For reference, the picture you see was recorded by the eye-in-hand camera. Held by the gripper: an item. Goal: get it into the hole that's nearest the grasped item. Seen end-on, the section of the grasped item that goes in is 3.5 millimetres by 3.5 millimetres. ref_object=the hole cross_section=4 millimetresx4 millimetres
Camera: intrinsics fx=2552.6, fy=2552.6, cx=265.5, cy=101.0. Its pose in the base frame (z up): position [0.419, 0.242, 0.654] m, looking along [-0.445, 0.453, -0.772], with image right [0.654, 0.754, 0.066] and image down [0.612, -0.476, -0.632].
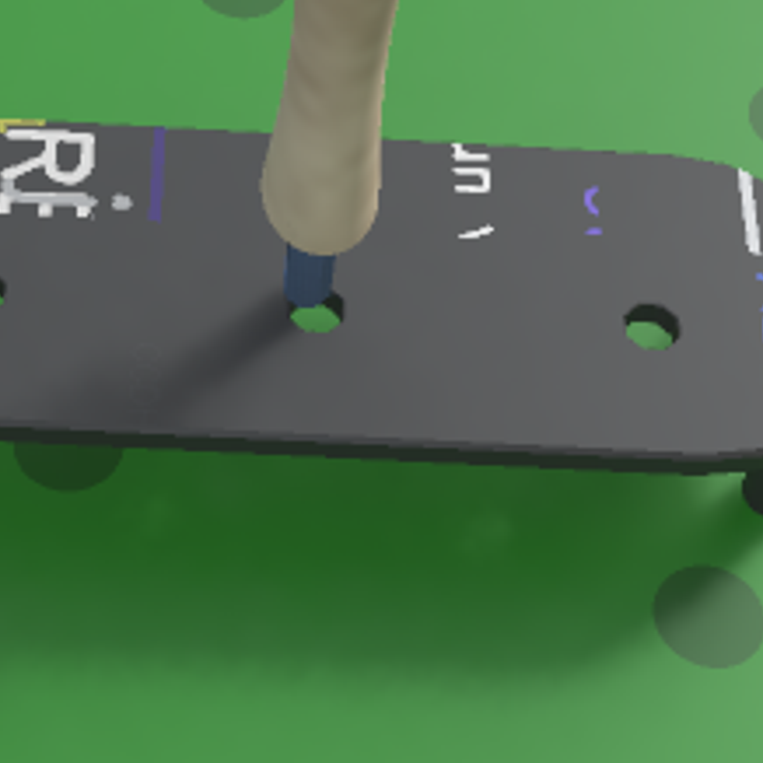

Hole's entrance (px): (316, 308)
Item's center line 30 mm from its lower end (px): (340, 37)
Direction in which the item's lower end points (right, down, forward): [-0.07, 0.63, 0.77]
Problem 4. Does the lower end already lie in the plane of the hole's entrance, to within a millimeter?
Yes
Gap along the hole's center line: 0.1 mm
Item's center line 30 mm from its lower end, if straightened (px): (340, 37)
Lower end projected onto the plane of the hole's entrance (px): (305, 295)
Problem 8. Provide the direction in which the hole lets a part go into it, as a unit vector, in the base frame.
[0.00, 0.00, -1.00]
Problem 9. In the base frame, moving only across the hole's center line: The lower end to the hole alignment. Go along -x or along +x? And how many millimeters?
+x, 1.4 mm
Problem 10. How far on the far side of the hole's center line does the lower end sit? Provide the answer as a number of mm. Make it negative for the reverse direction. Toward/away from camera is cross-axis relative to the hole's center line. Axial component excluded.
1.0
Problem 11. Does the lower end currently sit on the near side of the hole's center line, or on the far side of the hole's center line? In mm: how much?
Far side, 1.0 mm
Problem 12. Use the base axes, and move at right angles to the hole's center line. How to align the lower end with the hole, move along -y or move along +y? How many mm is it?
-y, 0.1 mm
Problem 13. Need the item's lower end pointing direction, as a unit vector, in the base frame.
[0.00, 0.00, -1.00]
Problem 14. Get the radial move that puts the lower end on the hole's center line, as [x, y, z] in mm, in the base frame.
[1.4, -0.1, 0.0]
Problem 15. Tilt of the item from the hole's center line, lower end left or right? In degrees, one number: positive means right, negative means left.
0.0
